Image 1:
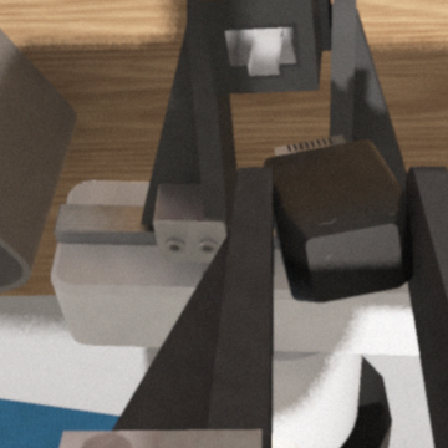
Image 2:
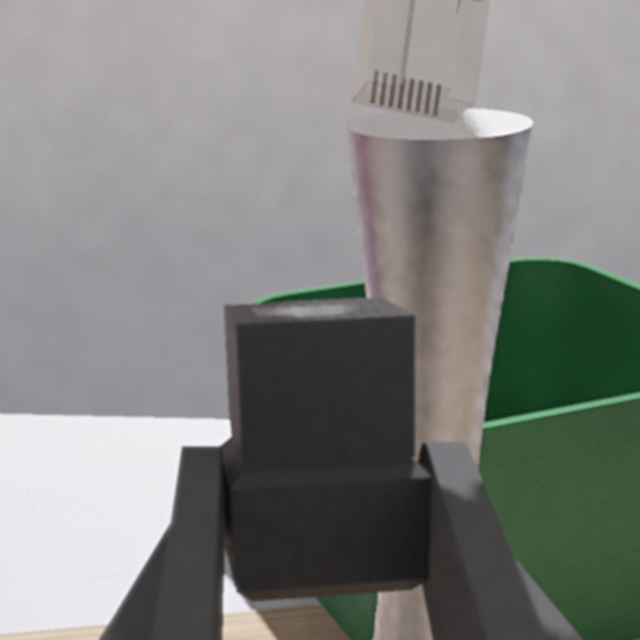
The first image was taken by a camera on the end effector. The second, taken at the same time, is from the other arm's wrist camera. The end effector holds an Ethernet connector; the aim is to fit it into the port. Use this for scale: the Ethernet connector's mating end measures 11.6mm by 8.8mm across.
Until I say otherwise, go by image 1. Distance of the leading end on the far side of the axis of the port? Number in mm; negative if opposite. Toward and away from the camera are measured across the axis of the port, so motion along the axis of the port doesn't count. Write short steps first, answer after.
Image 1: leading end at x=311, y=159, port at x=261, y=47
Image 2: leading end at x=412, y=104, port at x=313, y=309
Let g be the gap along the axis, d the offset away from image 1's camera, and s the offset to the right in image 1
s ≈ 11.5 mm
In image 1 it looks 16.7 mm out along the axis: 0.48 g + 0.88 d - 0.06 s = 16.7
In image 2 it looks 20.7 mm out along the axis: 0.99 g - 0.11 d - 0.01 s = 20.7
Solving: g = 21.9 mm, d = 7.8 mm
Answer: 7.8
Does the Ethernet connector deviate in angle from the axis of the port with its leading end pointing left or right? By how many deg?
left, 8 deg
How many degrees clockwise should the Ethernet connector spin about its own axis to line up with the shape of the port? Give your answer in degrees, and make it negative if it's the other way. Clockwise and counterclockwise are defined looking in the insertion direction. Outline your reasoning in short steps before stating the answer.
Across its leading end, its midline runs from x=277, y=165 to x=344, y=152
Matched to the port, that would run from x=277, y=163 to x=344, y=154
So it's rolled about 4° counterclockwise
Answer: 4
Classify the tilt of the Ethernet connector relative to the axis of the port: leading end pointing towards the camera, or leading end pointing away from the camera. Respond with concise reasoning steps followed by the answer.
Leading end at x=311, y=159
30 mm back along its center line: x=337, y=221
If it were straight, that would be at x=300, y=273
The difference has a component of 49.3 px towards the camera
At about 5.37 px/mm, that's 49.3 / 5.37 = 9.2 mm
Its tail end leans asin(9.2 / 30) = 18° that way, so its leading end points away from the camera
Answer: away
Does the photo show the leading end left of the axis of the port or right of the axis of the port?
right
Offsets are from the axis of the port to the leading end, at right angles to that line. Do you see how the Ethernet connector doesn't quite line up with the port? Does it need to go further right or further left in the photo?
It needs to go further left.
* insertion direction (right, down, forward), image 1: [0.06, -0.61, 0.79]
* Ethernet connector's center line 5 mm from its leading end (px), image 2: x=418, y=56
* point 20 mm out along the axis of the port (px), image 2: x=308, y=129
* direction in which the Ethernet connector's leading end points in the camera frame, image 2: [-0.14, 0.99, -0.02]
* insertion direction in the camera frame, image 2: [0.04, 0.96, 0.27]
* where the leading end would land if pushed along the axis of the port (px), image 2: x=413, y=315
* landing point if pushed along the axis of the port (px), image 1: x=317, y=93
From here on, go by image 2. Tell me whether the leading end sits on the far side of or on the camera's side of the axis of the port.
camera's side
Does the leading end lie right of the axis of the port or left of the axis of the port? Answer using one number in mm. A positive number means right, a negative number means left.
11.1
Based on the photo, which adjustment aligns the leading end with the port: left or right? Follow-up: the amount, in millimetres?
left, 11.1 mm
